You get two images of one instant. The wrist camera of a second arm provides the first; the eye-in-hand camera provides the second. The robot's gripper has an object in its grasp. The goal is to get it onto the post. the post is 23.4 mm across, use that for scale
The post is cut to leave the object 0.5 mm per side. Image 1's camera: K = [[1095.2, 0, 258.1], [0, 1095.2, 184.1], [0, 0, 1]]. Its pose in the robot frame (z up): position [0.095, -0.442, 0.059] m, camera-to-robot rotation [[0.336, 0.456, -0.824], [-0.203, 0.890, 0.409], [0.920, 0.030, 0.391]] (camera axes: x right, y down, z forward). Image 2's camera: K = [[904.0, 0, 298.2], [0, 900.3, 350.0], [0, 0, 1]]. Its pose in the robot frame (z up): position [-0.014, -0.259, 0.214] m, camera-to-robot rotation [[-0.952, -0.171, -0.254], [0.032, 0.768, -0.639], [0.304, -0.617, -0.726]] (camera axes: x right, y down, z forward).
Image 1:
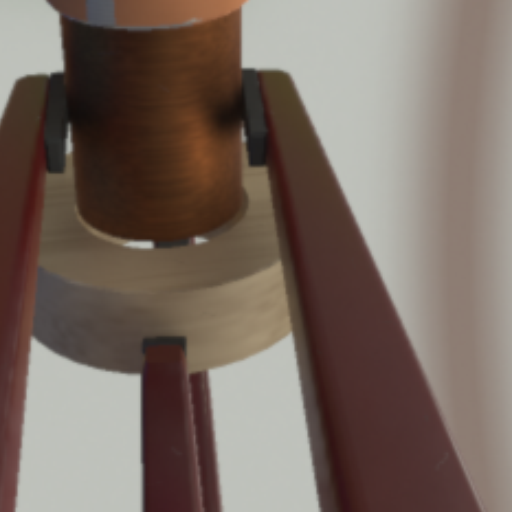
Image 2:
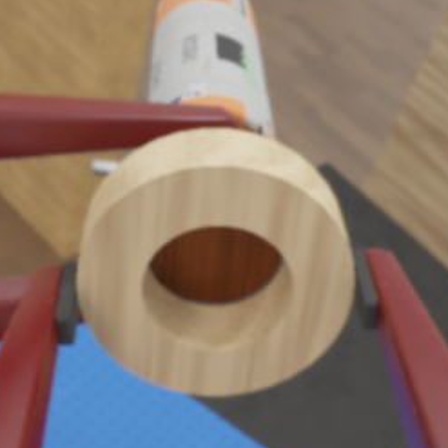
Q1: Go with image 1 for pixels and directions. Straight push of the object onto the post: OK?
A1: Yes. It's lined up and straight, so guide it straight on.
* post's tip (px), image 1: (160, 198)
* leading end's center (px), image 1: (162, 202)
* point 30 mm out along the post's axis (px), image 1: (168, 366)
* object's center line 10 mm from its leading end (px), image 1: (166, 261)
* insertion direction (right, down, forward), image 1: [0.00, -0.88, -0.48]
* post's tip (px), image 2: (215, 248)
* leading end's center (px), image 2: (215, 248)
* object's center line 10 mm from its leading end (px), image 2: (217, 280)
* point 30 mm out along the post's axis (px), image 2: (221, 355)
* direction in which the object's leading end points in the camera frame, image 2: [-0.10, -0.61, 0.78]
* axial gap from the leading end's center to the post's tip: 1 mm
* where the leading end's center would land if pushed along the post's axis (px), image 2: (215, 246)
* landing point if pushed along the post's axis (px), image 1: (162, 198)
